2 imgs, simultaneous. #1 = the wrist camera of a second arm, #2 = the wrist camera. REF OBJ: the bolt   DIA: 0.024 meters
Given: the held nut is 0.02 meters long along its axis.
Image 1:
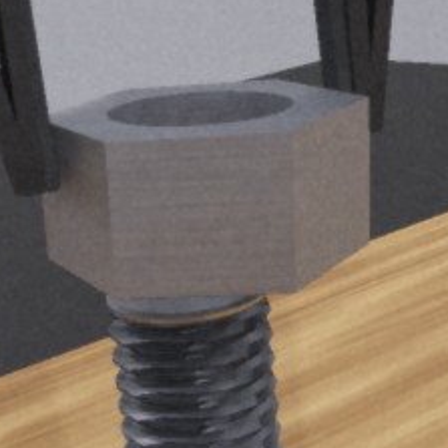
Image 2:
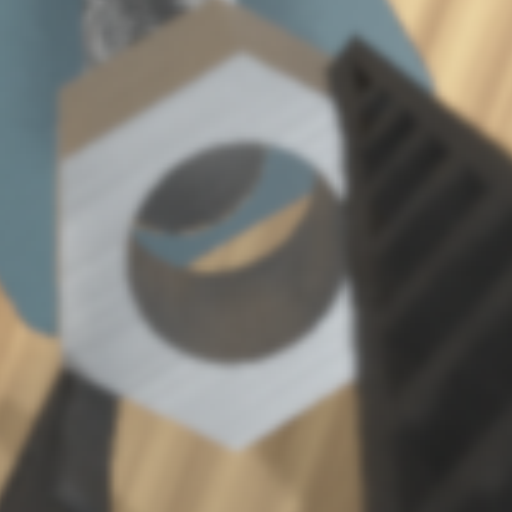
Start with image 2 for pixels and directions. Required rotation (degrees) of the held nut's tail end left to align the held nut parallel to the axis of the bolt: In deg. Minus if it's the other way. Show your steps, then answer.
Leading end at (215, 171)
20 mm back along its center line: (239, 251)
If it were straight, that would be at (232, 258)
The difference has a component of 7.4 px right
At about 9.22 px/mm, that's 7.4 / 9.22 = 0.8 mm
Its tail end leans asin(0.8 / 20) = 2° that way, so its leading end points left
Answer: 2
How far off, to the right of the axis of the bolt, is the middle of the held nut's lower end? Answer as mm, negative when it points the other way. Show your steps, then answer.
Leading end at (215, 171), bolt at (178, 149)
Gap along the axis ≈ 5.4 mm
Pushed straight on, it lands at (211, 151)
Its miss has a component of 31.9 px right
Scale that way ≈ 7.97 px/mm
Offset = 31.9 / 7.97 = 4.0 mm
Answer: 4.0
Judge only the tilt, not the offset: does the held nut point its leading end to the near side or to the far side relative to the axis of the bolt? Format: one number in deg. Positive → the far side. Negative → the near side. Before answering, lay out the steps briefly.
If it were straight, the held nut would be seen about 27° from end-on
It's seen about 25° from end-on
Its tail end leans 27 - 25 = 2° to the near side, so its leading end points to the far side
Answer: 2
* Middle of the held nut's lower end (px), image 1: (205, 252)
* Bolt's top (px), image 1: (185, 285)
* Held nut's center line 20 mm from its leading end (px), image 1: (199, 110)
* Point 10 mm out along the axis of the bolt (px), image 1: (178, 218)
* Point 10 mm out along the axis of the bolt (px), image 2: (184, 187)
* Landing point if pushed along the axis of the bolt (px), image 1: (209, 289)
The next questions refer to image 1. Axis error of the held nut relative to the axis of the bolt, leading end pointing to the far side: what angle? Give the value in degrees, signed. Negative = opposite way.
-1
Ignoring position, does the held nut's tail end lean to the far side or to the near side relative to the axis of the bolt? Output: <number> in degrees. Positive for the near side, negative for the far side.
-1
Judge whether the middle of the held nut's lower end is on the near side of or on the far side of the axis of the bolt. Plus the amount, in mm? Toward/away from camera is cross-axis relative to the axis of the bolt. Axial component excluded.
Near side, 2.5 mm
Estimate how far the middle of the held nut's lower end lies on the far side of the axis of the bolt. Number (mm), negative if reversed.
-2.5
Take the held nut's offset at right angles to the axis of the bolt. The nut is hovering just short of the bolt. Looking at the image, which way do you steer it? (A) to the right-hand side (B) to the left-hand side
B
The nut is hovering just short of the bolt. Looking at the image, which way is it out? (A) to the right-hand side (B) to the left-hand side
A
